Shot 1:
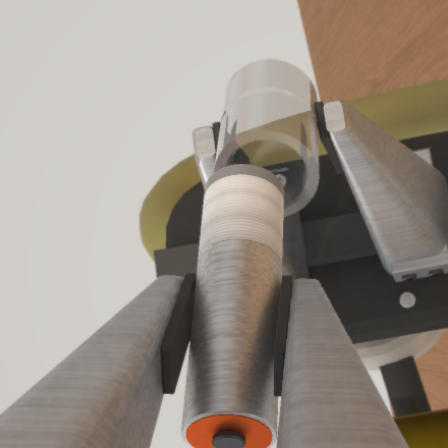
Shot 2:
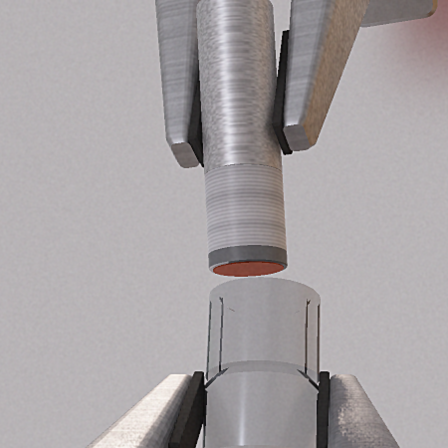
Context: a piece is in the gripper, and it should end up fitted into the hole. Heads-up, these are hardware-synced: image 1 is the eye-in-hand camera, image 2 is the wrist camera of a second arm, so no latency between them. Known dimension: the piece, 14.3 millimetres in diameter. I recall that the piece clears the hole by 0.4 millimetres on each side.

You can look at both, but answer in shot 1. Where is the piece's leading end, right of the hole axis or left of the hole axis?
left
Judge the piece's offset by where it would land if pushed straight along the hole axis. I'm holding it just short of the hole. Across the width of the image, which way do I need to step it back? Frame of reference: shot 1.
To the right.
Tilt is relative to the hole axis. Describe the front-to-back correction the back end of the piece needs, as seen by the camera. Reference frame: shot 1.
Leaning toward the camera
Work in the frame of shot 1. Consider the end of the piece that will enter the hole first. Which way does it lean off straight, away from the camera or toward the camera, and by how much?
Toward the camera, 13°
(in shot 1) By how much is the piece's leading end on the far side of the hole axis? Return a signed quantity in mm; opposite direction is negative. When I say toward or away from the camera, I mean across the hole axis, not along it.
-1.0
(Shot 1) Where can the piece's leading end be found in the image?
[244, 190]
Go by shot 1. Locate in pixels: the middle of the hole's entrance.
[266, 176]
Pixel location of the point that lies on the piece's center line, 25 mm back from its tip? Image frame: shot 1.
[237, 301]
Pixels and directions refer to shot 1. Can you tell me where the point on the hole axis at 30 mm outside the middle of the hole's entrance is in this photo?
[260, 276]
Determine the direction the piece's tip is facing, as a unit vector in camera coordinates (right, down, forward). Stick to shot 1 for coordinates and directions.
[-0.01, -0.79, 0.62]
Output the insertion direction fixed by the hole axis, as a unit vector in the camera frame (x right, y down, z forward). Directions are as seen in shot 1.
[-0.02, -0.62, 0.78]
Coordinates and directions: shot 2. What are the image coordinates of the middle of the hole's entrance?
[265, 299]
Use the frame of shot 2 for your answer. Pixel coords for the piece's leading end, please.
[248, 269]
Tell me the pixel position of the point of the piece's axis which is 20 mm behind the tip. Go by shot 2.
[242, 162]
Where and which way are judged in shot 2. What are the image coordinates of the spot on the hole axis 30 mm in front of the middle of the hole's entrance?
[269, 151]
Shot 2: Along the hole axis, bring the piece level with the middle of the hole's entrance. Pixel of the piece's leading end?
[247, 303]
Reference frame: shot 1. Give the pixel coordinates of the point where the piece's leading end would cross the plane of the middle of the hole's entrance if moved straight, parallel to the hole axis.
[246, 170]
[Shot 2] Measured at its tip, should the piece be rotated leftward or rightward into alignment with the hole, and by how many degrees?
Leftward, 5°
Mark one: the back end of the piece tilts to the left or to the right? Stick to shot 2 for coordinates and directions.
left
